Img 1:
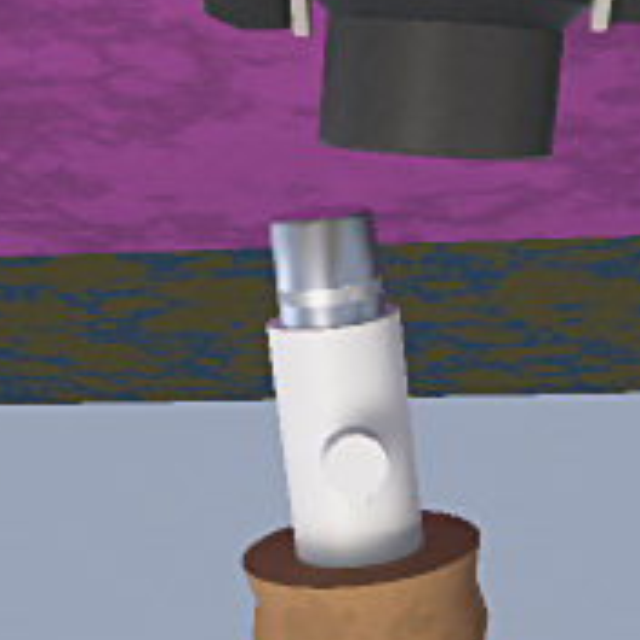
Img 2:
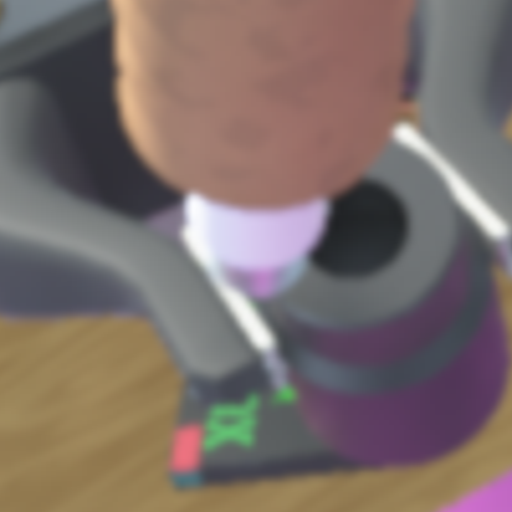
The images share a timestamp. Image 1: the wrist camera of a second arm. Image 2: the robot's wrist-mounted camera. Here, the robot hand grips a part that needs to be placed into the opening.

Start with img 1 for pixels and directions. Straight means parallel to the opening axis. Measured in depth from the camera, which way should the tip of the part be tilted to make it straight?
Away from the camera

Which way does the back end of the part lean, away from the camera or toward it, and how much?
Away from the camera, 3 degrees.

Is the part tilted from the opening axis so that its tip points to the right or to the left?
left
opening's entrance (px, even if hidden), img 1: (434, 151)
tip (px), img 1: (320, 212)
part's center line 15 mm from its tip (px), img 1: (345, 423)
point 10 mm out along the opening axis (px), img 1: (422, 299)
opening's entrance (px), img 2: (353, 228)
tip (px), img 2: (255, 253)
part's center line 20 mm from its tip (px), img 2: (259, 119)
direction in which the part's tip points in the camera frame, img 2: [0.02, 0.35, 0.94]
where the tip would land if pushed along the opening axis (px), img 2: (266, 278)
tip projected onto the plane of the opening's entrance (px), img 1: (325, 143)

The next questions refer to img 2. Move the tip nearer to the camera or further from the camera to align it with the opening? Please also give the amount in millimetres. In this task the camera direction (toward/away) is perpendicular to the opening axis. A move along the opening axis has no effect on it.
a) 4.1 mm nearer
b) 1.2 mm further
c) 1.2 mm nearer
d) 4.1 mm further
b

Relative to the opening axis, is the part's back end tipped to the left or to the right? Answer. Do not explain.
right

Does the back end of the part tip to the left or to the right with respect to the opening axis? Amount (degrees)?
11 degrees right
